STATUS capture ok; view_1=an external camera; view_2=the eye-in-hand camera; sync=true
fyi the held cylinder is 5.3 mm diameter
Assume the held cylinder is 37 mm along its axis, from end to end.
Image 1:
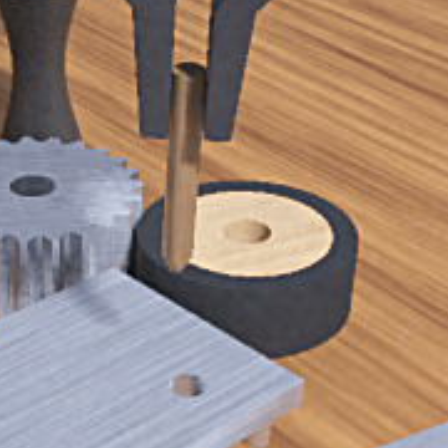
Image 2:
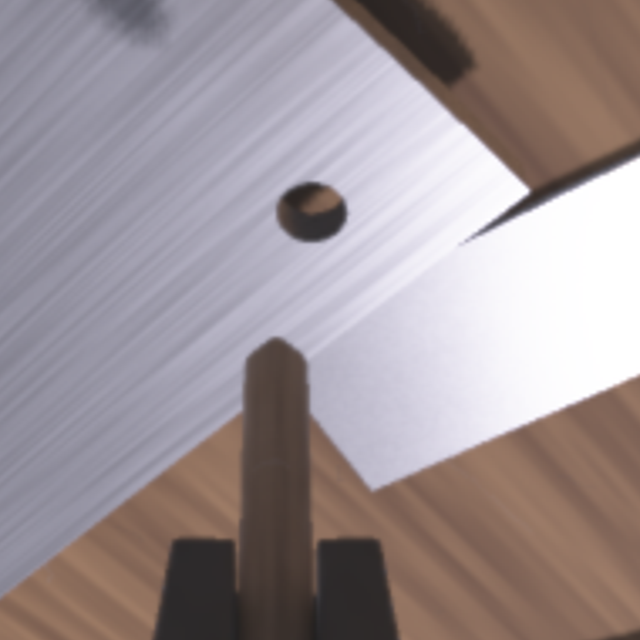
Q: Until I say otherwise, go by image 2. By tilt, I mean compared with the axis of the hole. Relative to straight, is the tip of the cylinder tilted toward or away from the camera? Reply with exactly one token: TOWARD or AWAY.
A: TOWARD
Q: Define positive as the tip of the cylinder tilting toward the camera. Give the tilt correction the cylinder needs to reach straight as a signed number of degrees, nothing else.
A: -2
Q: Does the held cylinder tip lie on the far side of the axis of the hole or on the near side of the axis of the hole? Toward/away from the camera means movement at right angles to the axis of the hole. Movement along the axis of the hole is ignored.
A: Near side
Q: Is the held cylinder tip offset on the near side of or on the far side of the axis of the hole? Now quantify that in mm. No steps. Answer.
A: 1.6 mm to the near side
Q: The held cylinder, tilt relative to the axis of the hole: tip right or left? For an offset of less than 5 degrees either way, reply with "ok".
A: ok
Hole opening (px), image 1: [188, 385]
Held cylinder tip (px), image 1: [176, 269]
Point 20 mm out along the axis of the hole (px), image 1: [192, 291]
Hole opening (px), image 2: [311, 212]
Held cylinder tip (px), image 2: [276, 344]
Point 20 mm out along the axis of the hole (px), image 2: [311, 337]
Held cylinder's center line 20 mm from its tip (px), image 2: [276, 516]
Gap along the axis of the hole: 23.2 mm
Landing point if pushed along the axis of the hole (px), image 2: [281, 198]
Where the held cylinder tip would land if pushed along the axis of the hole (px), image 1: [172, 379]
